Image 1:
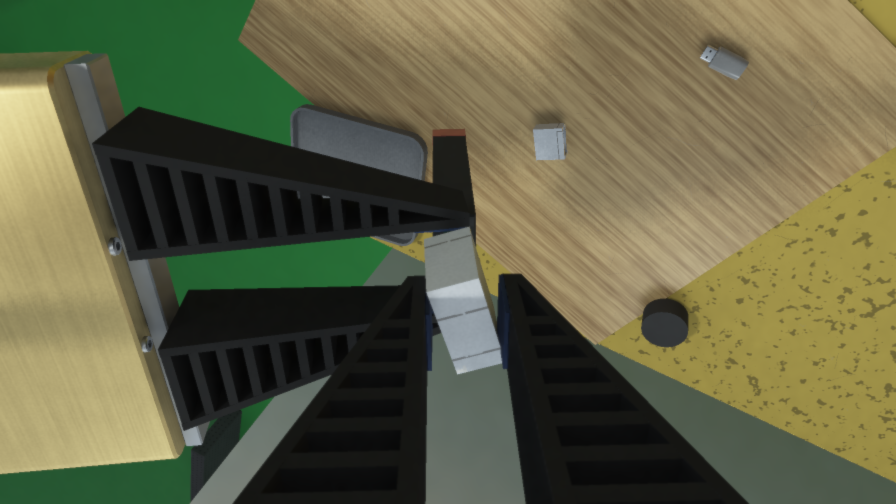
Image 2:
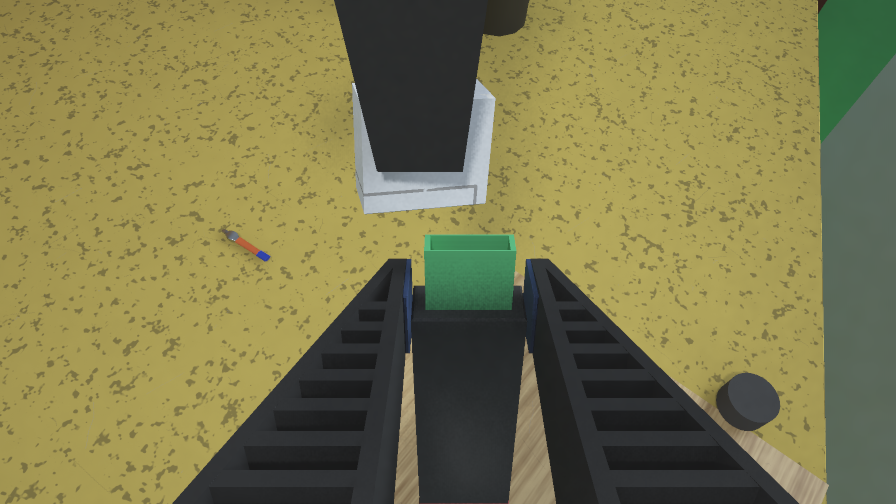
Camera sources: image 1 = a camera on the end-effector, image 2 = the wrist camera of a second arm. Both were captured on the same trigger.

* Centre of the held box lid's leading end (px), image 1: [459, 272]
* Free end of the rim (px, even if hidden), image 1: [456, 284]
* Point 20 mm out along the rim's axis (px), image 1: [458, 324]
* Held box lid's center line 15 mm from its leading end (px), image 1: [464, 306]
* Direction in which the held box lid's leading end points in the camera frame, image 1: [-0.06, -0.53, 0.85]
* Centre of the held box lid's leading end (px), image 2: [419, 196]
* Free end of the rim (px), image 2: [469, 242]
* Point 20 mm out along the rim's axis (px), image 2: [471, 165]
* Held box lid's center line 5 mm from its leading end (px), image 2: [420, 175]
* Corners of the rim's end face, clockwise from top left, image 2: [424, 234], [513, 234], [516, 250], [424, 250]
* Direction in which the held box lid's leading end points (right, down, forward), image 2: [-0.05, 0.83, 0.55]
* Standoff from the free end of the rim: 11.9 mm
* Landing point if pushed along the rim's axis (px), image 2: [421, 240]
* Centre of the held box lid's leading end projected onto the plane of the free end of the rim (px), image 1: [458, 251]

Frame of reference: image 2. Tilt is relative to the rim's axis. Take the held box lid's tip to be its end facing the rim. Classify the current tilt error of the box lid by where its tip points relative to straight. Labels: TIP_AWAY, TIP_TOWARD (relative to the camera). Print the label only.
TIP_TOWARD

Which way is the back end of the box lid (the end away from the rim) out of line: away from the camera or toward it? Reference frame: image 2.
Away from the camera

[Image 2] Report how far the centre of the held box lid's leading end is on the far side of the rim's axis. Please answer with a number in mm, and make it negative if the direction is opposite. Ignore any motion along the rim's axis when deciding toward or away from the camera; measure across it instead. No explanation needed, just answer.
0.9

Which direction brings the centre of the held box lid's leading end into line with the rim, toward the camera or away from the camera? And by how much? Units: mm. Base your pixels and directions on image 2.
0.9 mm toward

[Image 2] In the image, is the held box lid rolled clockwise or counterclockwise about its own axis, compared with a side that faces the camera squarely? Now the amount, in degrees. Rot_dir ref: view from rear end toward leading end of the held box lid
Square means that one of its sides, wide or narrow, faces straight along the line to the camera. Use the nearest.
14 deg counterclockwise

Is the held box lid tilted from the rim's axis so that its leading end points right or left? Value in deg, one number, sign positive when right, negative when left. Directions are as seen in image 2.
-3

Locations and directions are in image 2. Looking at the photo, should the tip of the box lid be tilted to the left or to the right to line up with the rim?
To the right.

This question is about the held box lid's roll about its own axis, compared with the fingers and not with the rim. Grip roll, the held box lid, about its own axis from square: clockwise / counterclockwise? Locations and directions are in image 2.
Counterclockwise

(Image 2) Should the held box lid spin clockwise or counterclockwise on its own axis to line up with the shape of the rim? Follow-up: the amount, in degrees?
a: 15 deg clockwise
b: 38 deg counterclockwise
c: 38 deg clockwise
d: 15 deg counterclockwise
a

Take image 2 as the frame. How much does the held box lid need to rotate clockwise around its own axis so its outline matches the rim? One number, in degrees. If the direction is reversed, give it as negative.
15

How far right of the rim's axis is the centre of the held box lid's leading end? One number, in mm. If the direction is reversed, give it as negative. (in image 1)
1.3

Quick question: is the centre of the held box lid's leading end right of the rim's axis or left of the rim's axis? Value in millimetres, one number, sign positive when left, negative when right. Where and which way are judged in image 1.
-1.3
